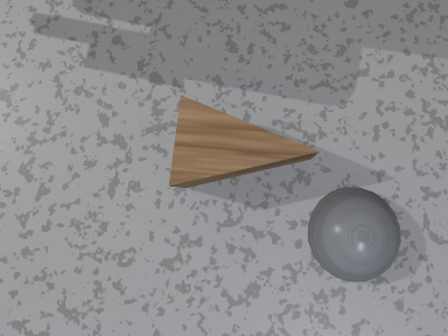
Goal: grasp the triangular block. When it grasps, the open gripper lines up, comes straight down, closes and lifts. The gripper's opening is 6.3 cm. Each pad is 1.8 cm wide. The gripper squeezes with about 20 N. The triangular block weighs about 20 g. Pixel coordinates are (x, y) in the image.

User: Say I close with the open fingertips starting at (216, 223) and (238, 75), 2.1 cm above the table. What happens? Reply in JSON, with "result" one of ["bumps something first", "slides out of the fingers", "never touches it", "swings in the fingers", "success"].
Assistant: {"result": "success"}
